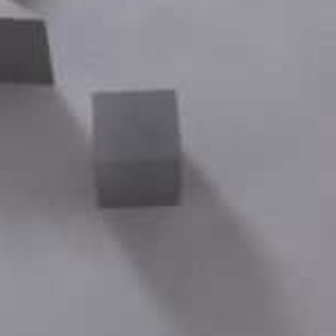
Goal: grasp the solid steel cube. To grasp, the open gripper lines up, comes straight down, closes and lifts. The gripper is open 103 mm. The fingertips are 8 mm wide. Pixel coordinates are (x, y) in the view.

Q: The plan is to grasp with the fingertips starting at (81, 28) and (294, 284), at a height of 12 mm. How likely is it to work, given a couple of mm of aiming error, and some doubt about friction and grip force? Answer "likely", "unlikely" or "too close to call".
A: too close to call
